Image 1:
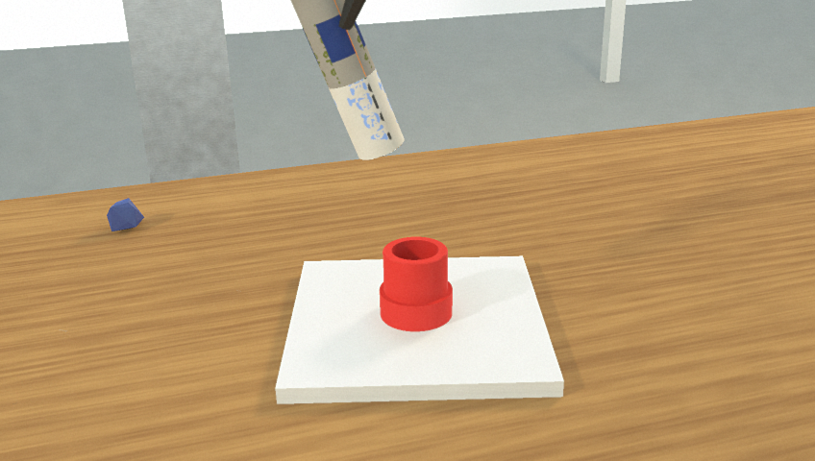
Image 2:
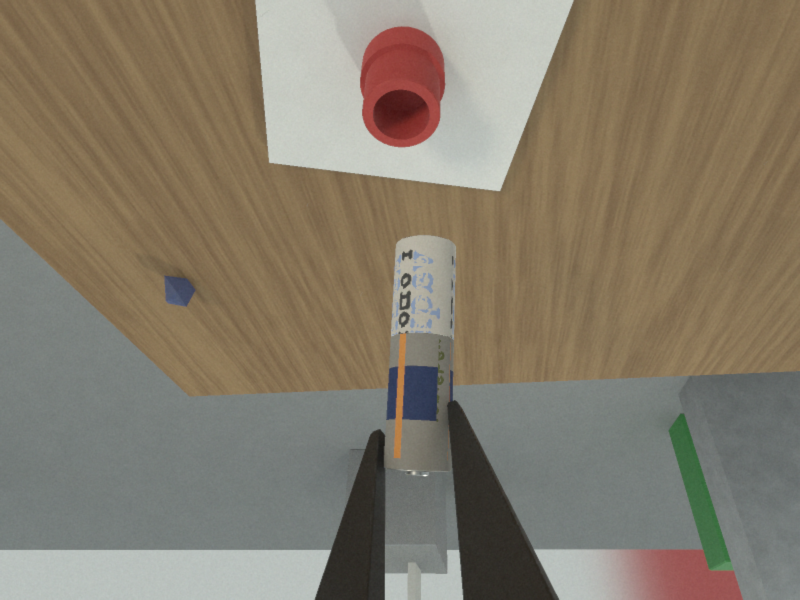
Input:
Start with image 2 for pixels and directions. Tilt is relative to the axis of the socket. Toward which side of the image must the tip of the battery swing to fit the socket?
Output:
Left
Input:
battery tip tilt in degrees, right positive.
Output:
2
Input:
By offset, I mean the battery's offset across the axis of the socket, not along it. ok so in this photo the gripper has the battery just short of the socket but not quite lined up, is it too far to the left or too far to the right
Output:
too far to the right
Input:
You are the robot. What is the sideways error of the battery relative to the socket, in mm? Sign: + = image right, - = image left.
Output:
+8.6 mm
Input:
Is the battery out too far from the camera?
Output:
Yes
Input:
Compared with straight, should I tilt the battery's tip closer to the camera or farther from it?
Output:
Farther from the camera.
